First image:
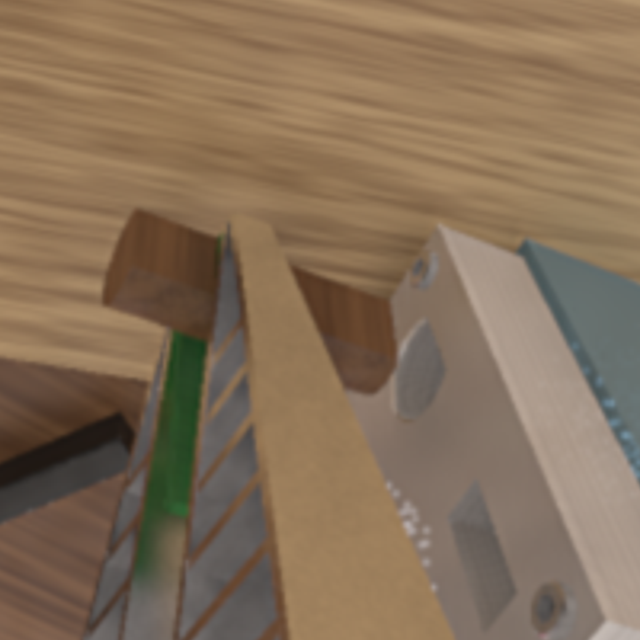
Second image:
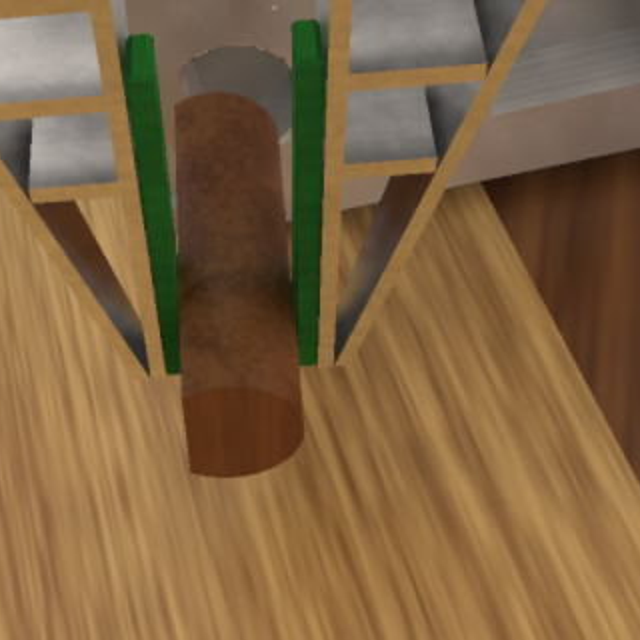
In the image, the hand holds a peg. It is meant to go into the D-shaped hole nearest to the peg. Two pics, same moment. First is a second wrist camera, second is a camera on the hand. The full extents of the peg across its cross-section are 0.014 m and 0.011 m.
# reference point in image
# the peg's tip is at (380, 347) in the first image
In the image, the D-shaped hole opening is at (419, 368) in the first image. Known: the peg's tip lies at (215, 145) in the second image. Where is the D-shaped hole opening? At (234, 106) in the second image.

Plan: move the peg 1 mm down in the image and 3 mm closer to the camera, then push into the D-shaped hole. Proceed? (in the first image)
No. That move goes the wrong way. Turn the peg 10° counterclockwise, as seen from its tail end. Shift the peg 1 mm down in the image and 3 mm farther from the camera. Then slide it straight in.
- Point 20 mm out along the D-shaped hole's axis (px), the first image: (297, 324)
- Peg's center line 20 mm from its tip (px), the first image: (253, 302)
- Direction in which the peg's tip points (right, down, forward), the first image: [0.90, 0.35, 0.27]
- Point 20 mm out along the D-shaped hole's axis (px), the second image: (242, 231)
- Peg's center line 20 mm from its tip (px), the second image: (221, 280)
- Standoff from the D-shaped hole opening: 8 mm
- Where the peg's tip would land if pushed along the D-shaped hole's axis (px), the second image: (212, 97)
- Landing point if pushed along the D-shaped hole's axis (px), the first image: (429, 365)
